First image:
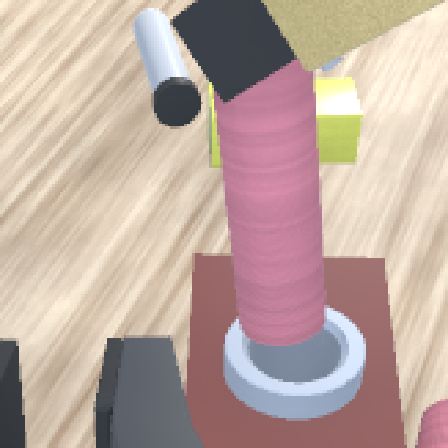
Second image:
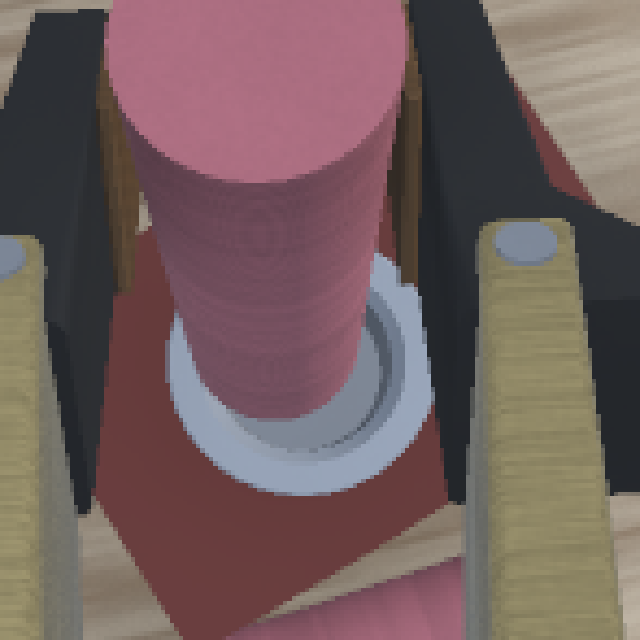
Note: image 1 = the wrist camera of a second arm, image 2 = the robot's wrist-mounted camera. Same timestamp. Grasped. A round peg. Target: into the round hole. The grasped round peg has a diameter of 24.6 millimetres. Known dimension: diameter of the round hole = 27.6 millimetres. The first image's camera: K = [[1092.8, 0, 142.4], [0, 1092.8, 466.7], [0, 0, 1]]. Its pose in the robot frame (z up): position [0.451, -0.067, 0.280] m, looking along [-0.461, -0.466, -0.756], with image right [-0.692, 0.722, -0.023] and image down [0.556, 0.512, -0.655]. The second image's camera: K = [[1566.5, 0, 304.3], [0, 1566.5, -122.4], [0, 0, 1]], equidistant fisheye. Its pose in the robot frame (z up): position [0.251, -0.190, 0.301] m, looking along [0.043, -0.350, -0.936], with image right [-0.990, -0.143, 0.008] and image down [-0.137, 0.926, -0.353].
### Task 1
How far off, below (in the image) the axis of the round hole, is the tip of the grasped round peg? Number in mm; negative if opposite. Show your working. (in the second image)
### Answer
Bottom at (274, 338), round hole at (302, 362)
Gap along the axis ≈ 11.9 mm
Pushed straight in, it lands at (275, 344)
Its miss has a component of 18.0 px up in the image
Scale that way ≈ 6.44 px/mm
Offset = 18.0 / 6.44 = 2.8 mm
So: -2.8
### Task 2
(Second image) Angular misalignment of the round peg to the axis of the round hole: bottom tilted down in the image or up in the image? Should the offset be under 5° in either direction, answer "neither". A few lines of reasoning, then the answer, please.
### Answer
Bottom at (274, 338)
50 mm back along its center line: (268, 242)
If it were straight, that would be at (269, 310)
The difference has a component of 68.0 px up in the image
At about 8.57 px/mm, that's 68.0 / 8.57 = 7.9 mm
Its back end leans asin(7.9 / 50) = 9° that way, so its bottom points down in the image
So: down
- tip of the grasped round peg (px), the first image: (282, 319)
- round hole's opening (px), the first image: (295, 345)
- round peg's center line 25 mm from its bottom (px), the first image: (276, 244)
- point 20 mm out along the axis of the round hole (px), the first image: (300, 292)
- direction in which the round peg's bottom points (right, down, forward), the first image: [0.15, 0.71, 0.69]
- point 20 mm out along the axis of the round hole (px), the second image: (303, 354)
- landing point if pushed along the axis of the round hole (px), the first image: (279, 349)
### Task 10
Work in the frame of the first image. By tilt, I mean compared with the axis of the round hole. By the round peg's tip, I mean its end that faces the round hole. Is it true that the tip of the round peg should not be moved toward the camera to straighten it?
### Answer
Yes
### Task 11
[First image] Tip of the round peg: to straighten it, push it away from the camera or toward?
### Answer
Away
